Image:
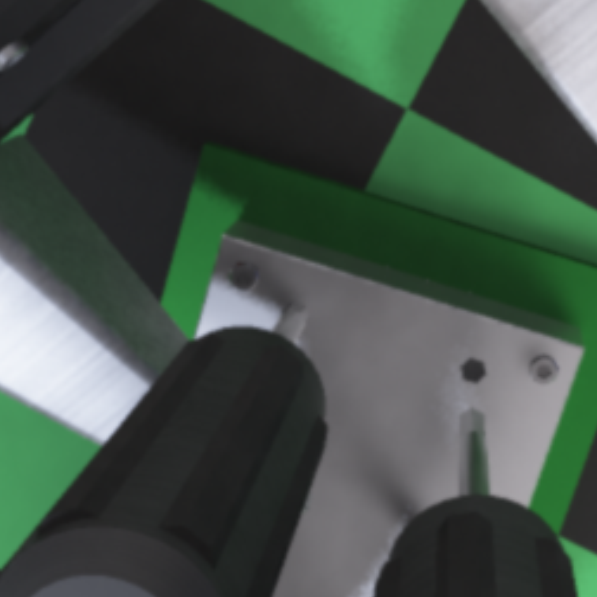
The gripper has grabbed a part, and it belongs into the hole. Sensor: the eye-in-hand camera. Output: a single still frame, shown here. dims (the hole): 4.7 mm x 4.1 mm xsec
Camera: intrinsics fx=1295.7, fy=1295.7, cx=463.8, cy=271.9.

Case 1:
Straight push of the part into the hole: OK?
Not yet. Turn the part 11 degrees counterclockwise, as seen from its tail end. Move the part 2 mm towards the camera. Then slide it straight in.
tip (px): (471, 419)
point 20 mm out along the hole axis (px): (471, 410)
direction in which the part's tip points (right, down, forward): [-0.01, -0.26, 0.96]
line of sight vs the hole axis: 18 degrees
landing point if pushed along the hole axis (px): (473, 381)
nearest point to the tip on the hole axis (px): (471, 408)
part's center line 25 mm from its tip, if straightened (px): (468, 482)
